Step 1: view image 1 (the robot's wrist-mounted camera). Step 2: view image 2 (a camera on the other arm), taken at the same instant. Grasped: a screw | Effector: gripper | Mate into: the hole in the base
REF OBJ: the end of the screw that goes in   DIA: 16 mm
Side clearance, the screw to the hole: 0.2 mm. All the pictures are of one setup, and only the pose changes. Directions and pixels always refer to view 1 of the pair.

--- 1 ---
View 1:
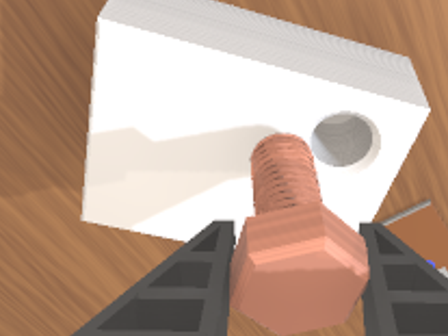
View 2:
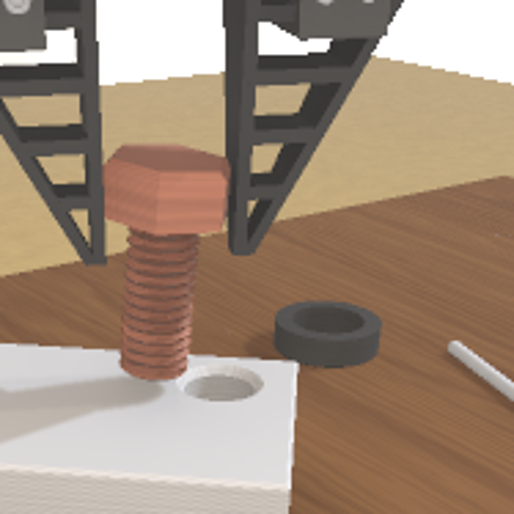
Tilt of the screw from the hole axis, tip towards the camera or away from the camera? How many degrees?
towards, 0.7°
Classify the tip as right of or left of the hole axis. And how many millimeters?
left, 15.7 mm
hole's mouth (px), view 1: x=341, y=145
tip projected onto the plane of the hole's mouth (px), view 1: x=281, y=147
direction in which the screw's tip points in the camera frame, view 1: [-0.09, -0.66, 0.74]

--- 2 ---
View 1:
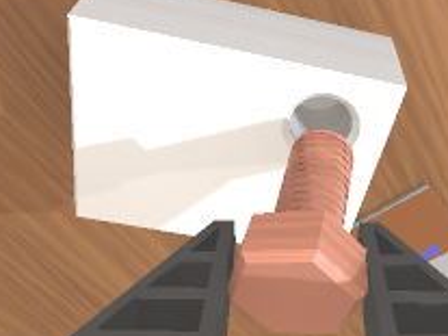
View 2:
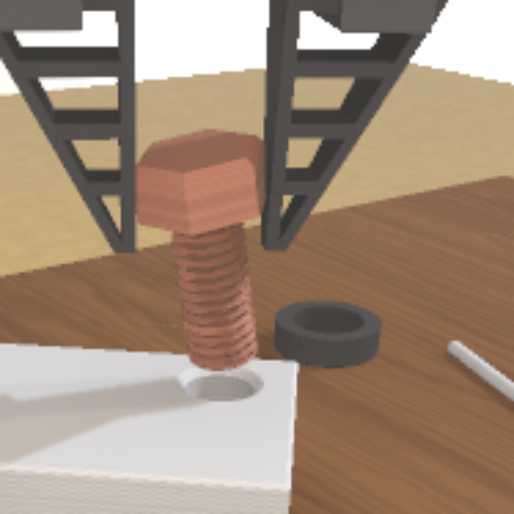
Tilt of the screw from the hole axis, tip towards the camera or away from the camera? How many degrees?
towards, 3.4°
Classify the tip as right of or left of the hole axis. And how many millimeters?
0.0 mm
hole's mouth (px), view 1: x=320, y=128
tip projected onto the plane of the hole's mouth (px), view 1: x=321, y=136
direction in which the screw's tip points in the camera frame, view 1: [0.17, -0.71, 0.69]

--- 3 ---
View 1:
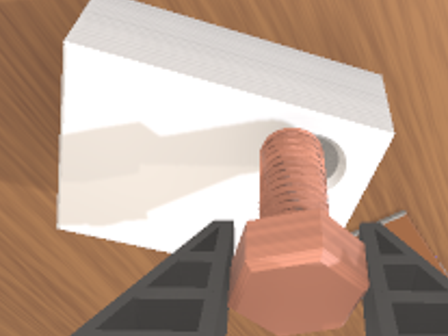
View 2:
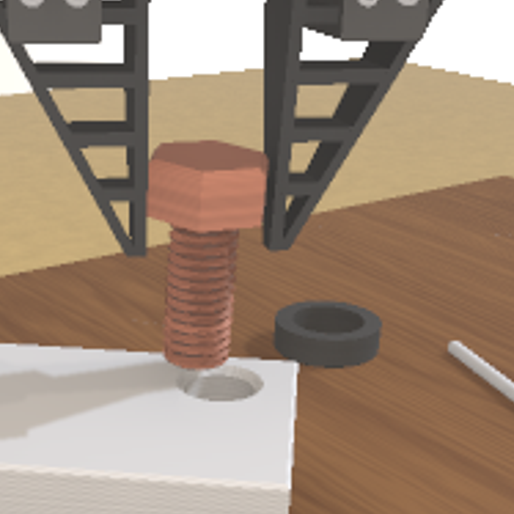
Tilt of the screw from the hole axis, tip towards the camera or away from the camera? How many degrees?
towards, 2.3°
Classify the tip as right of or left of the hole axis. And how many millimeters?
left, 4.2 mm
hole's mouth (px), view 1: x=308, y=165
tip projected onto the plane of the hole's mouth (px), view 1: x=291, y=143
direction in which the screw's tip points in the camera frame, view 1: [-0.02, -0.72, 0.69]

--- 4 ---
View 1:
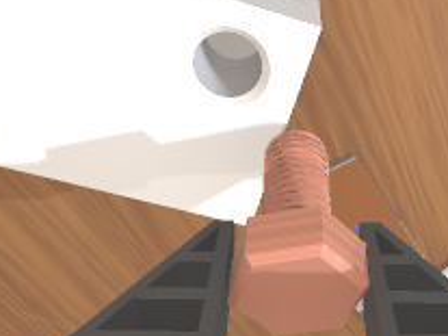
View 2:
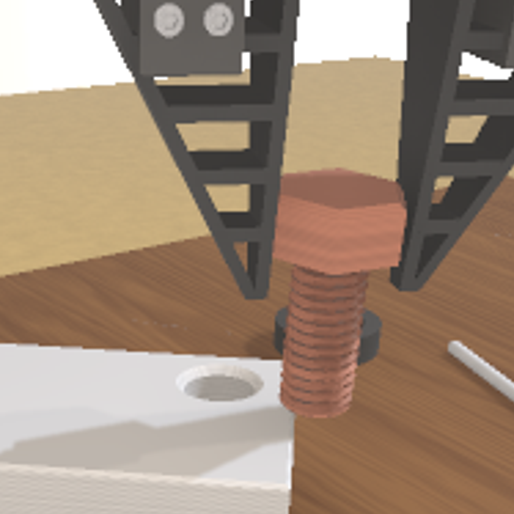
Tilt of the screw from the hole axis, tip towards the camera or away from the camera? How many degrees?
towards, 3.2°
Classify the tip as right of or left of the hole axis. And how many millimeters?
right, 18.3 mm
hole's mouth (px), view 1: x=226, y=69
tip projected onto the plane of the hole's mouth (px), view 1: x=295, y=146
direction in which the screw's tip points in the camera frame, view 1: [0.00, -0.69, 0.72]

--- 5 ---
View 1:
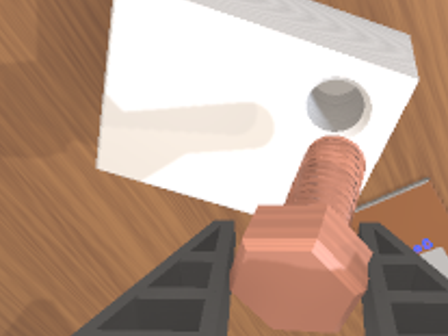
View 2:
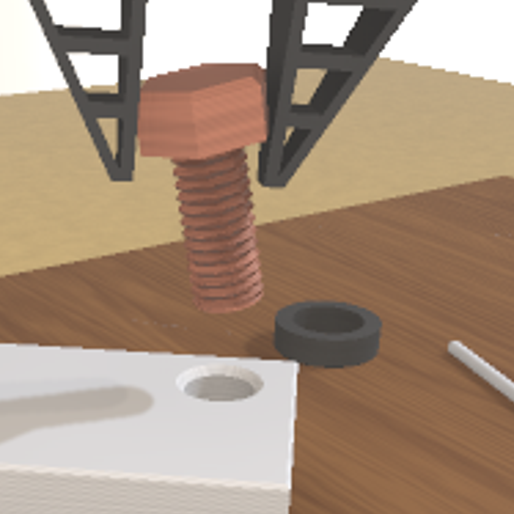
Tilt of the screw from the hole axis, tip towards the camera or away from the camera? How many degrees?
away, 0.5°
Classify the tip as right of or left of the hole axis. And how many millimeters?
right, 0.6 mm
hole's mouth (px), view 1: x=334, y=110
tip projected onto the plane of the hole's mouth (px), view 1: x=336, y=118
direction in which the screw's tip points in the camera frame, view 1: [0.25, -0.64, 0.73]
